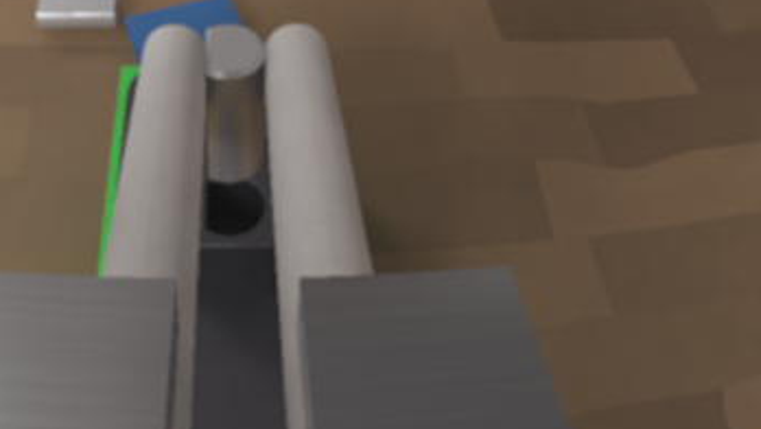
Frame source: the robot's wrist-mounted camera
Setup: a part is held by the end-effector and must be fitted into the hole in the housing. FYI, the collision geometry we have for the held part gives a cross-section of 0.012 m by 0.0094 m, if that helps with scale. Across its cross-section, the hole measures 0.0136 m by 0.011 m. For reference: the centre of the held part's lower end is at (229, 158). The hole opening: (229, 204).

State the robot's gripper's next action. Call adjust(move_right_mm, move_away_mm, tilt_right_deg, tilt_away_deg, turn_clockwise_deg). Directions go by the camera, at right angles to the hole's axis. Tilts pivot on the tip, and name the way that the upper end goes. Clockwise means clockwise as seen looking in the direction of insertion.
adjust(-0.1, 0.1, 0, 0, 0)
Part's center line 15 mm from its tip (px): (228, 102)
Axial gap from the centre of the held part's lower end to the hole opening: 14.4 mm
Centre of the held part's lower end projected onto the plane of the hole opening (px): (230, 204)
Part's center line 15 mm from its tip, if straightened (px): (228, 102)
